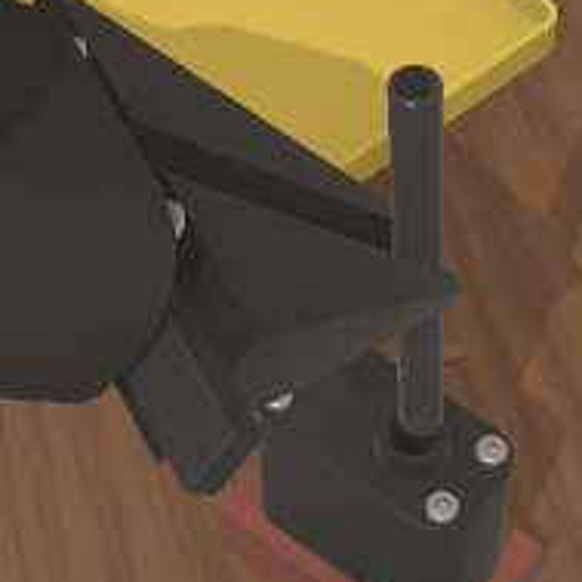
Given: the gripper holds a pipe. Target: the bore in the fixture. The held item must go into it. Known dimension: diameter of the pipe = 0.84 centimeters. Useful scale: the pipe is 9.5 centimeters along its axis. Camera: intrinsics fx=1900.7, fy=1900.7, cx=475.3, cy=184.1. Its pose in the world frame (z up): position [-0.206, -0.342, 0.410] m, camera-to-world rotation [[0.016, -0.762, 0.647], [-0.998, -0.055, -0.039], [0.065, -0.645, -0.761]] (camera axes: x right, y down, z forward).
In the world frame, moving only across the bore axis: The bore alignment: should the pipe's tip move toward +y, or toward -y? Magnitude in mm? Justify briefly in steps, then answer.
Move to the right ≈ -1.3 mm, along [-0.03, -1.00, 0.00]
Move further from the camera ≈ -0.8 mm, along [1.00, -0.03, 0.00]
y: -1.3 × -1.0 + -0.8 × -0.03 = 1.3 mm
Final answer: +y, 1.3 mm
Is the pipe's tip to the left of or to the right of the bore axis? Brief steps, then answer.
Tip at (421, 417), bore at (413, 431)
Gap along the axis ≈ 3.9 mm
Pushed straight in, it lands at (420, 428)
Its miss has a component of 6.8 px to the right
Scale that way ≈ 5.24 px/mm
Offset = 6.8 / 5.24 = 1.3 mm
Final answer: Right
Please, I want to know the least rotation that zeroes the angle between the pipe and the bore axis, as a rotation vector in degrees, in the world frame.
[3, 2, 0]
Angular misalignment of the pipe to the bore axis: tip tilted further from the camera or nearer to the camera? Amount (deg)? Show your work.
If it were straight, the pipe would be seen about 33° from end-on
It's seen about 31° from end-on
Its tail end leans 33 - 31 = 2° nearer to the camera, so its tip points further from the camera
Final answer: Further, 2°
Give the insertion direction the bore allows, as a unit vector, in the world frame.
[0.00, 0.00, -1.00]
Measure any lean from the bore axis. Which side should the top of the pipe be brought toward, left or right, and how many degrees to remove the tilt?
Right, 3°
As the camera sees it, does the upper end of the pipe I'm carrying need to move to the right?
Yes
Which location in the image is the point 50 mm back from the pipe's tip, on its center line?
(418, 261)
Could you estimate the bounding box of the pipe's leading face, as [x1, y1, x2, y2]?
[399, 398, 443, 436]
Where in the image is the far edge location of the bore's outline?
(415, 409)
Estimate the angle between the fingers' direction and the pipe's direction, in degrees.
47°
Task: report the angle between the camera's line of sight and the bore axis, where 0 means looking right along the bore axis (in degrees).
33°
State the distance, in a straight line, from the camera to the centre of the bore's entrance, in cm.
36.6 cm
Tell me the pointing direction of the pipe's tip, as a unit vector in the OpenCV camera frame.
[-0.01, 0.62, 0.78]
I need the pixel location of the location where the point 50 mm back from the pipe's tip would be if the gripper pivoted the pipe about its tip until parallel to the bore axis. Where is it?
(434, 254)
